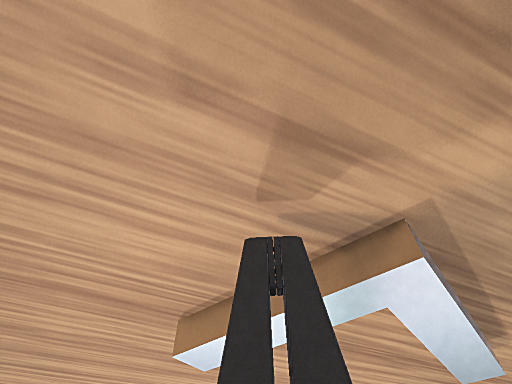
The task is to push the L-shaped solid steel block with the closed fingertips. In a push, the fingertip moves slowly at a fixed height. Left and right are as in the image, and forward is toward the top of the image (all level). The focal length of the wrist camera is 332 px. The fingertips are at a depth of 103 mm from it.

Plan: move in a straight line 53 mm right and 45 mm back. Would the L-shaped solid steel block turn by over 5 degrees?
Yes.
